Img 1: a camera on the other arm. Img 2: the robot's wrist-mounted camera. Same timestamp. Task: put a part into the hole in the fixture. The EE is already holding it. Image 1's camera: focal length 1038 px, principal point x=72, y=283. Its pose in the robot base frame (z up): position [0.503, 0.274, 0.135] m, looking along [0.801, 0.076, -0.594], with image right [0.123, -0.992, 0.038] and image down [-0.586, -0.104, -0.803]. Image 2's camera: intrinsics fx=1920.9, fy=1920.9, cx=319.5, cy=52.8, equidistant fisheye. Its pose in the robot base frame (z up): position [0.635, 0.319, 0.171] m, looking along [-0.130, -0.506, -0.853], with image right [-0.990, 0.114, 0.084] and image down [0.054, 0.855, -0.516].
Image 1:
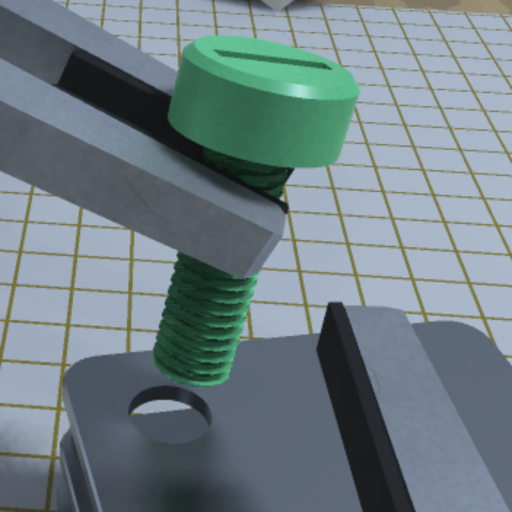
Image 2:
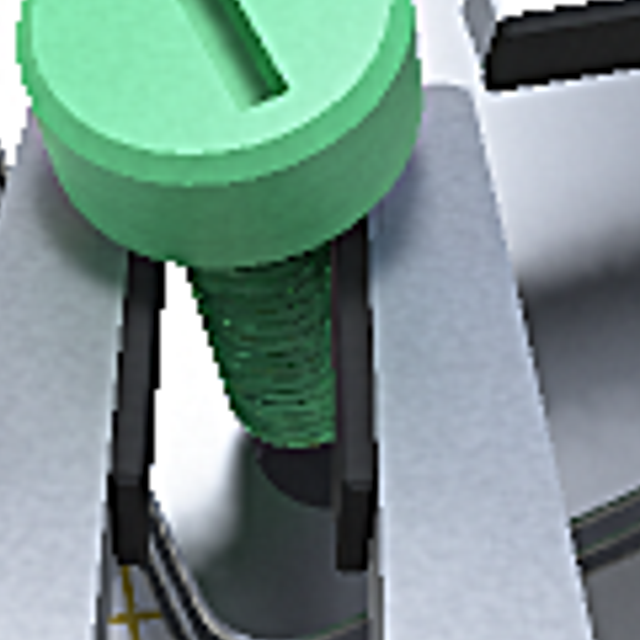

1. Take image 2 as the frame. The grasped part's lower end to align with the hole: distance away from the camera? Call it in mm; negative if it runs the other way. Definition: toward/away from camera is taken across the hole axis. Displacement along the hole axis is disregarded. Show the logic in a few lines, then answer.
Image 2: lower end at x=300, y=380, hole at x=330, y=435
Image 1: lower end at x=189, y=366, hole at x=170, y=413
Let g be the gap along the axis, d the offset away from image 2's camera, and s the offset to the right in image 2
s ≈ -3.2 mm
In image 2 it looks 3.5 mm out along the axis: 0.35 g + 0.94 d + 0.03 s = 3.5
In image 1 it looks 7.2 mm out along the axis: 0.73 g - 0.19 d - 0.66 s = 7.2
Solving: g = 7.3 mm, d = 1.1 mm
Final answer: -1.1
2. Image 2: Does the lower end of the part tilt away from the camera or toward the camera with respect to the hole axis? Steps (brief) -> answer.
Lower end at x=300, y=380
30 mm back along its center line: x=247, y=162
If it were straight, that would be at x=336, y=203
The difference has a component of 24.4 px away from the camera
At about 14.26 px/mm, that's 24.4 / 14.26 = 1.7 mm
Its upper end leans asin(1.7 / 30) = 3° that way, so its lower end points toward the camera
Final answer: Toward
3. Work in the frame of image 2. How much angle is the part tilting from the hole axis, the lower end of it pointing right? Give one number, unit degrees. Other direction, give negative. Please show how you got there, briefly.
Lower end at x=300, y=380
30 mm back along its center line: x=247, y=162
If it were straight, that would be at x=336, y=203
The difference has a component of 97.0 px left
At about 16.07 px/mm, that's 97.0 / 16.07 = 6.0 mm
Its upper end leans asin(6.0 / 30) = 12° that way, so its lower end points right
Final answer: 12
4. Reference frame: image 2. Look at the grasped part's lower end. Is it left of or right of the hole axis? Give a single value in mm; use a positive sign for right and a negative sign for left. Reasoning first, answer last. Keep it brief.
Lower end at x=300, y=380, hole at x=330, y=435
Gap along the axis ≈ 7.3 mm
Pushed straight in, it lands at x=293, y=413
Its miss has a component of 40.9 px left
Scale that way ≈ 12.65 px/mm
Offset = 40.9 / 12.65 = 3.2 mm
Final answer: -3.2
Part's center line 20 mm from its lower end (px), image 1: x=222, y=244
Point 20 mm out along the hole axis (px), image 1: x=183, y=307
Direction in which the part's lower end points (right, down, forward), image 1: [-0.18, 0.87, 0.45]
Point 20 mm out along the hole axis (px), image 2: x=356, y=338
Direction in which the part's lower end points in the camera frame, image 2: [0.10, 0.60, 0.80]
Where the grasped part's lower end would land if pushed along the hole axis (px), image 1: x=184, y=402
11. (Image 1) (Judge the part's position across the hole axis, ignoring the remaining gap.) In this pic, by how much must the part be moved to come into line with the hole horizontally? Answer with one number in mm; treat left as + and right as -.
+1.9 mm
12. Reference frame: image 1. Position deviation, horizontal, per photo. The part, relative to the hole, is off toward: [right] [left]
Right
